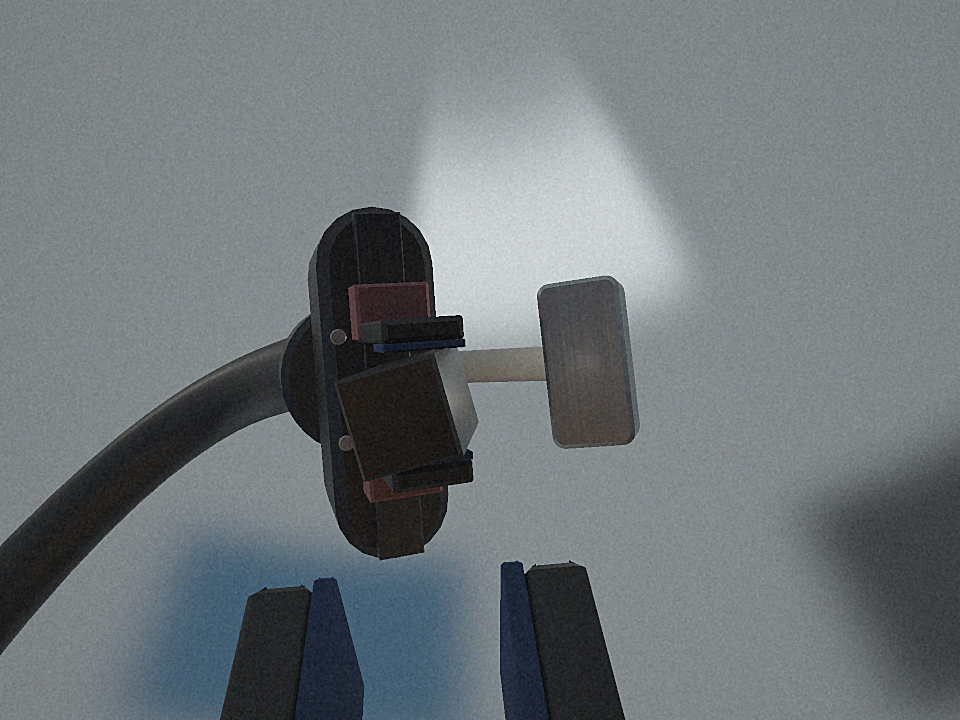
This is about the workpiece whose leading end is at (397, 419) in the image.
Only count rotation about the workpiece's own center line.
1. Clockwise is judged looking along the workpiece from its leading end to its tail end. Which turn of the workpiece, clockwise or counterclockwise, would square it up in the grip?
Clockwise
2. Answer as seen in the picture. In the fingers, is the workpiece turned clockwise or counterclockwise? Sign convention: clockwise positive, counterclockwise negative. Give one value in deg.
-12
